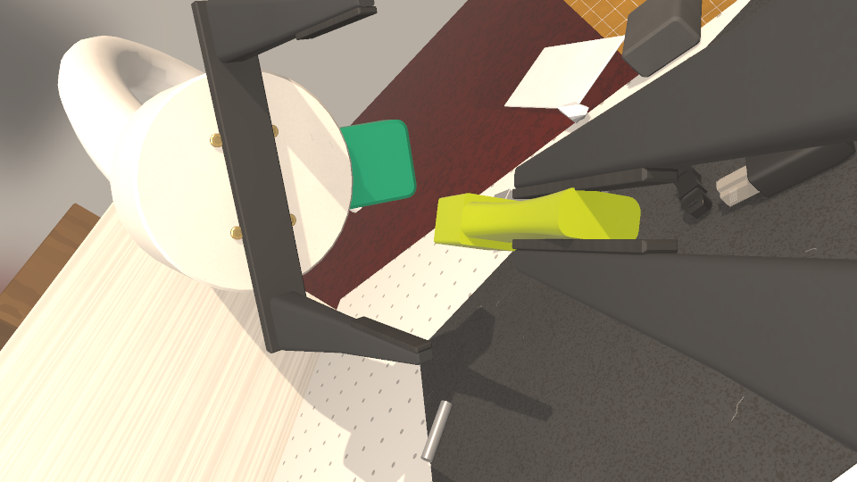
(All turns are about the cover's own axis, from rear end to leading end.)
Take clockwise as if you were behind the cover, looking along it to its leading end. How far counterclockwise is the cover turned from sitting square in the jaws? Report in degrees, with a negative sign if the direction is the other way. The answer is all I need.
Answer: -7
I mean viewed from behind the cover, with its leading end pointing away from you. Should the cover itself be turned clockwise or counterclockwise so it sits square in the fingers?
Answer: counterclockwise
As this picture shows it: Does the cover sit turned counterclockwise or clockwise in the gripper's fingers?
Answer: clockwise
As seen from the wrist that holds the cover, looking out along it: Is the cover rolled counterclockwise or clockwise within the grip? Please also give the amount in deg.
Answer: 7 deg clockwise
